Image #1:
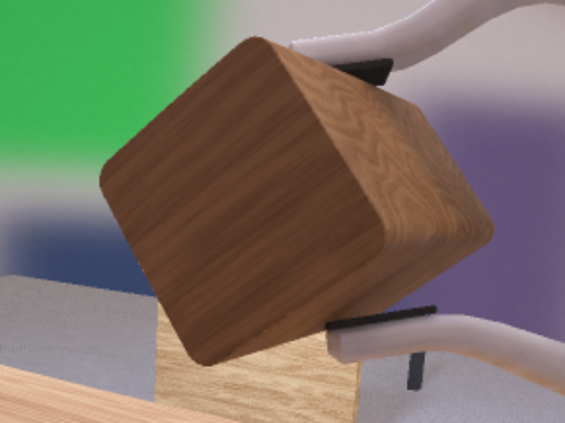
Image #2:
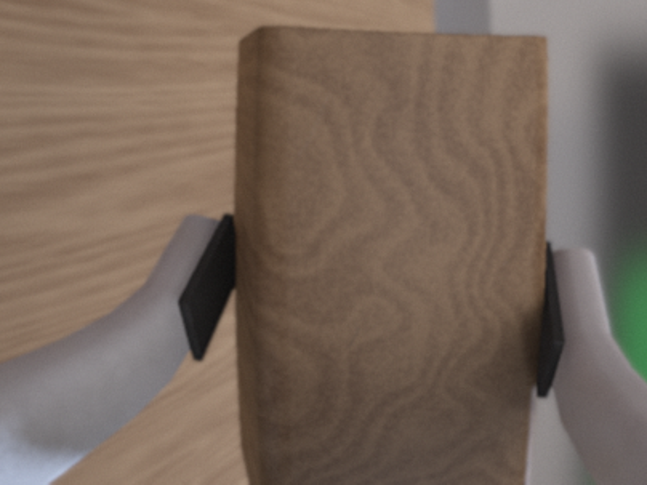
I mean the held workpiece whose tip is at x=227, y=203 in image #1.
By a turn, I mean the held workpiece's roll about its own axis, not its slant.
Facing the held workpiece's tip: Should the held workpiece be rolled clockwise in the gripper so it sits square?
yes
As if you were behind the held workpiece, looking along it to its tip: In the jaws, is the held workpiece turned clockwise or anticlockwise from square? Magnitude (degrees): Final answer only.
clockwise, 22 degrees
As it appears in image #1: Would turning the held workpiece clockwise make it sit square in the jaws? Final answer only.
yes
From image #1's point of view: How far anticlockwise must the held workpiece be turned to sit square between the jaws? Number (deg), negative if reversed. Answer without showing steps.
-22
